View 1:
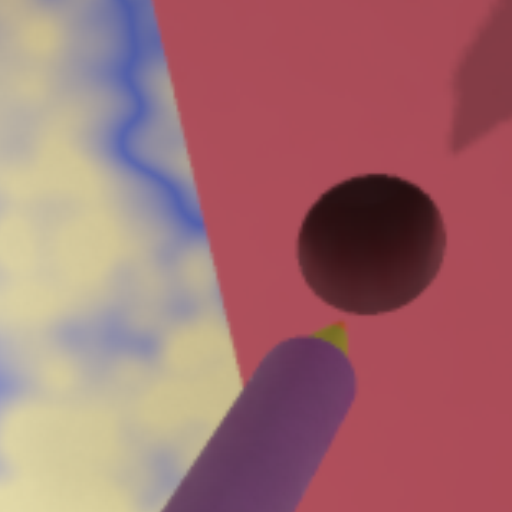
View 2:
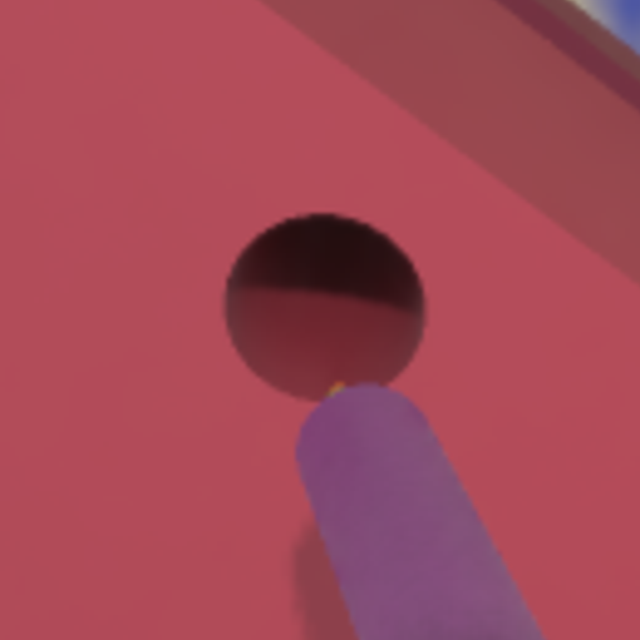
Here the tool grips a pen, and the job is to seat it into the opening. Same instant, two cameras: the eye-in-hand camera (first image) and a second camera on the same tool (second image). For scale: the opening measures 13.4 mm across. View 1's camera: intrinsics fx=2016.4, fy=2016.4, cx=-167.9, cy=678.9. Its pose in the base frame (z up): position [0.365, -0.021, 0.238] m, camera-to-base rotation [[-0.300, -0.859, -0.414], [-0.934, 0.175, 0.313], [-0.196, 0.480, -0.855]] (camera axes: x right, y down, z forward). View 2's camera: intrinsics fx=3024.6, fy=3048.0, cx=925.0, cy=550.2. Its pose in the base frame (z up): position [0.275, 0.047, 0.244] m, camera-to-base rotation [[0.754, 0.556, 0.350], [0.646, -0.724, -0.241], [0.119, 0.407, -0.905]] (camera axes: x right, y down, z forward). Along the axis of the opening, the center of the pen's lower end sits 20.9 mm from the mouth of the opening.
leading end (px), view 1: (341, 324)
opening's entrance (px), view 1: (370, 245)
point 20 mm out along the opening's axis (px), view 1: (378, 315)
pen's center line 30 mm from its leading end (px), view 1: (262, 456)
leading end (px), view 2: (338, 390)
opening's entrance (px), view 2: (325, 309)
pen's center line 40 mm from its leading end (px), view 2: (425, 586)
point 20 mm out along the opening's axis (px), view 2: (305, 419)
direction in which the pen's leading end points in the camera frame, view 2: [-0.28, -0.29, 0.92]
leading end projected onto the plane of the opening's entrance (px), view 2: (356, 277)
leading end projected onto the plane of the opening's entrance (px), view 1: (337, 250)
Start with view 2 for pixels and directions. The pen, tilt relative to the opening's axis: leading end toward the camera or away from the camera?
away
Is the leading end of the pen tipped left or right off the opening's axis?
left
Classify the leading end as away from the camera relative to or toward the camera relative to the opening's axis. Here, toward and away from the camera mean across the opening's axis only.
toward
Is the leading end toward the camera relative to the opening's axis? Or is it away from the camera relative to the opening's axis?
toward
